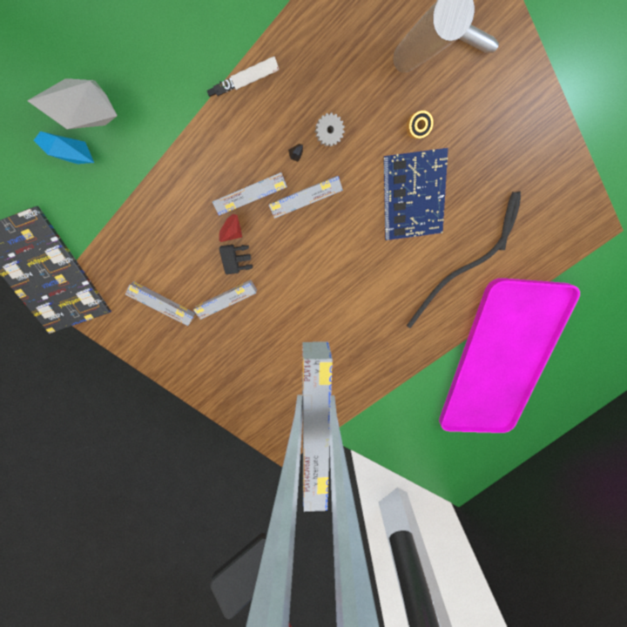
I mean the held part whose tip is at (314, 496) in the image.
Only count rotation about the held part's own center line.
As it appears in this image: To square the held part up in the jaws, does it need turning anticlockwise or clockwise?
Clockwise

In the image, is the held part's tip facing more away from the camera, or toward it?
Away
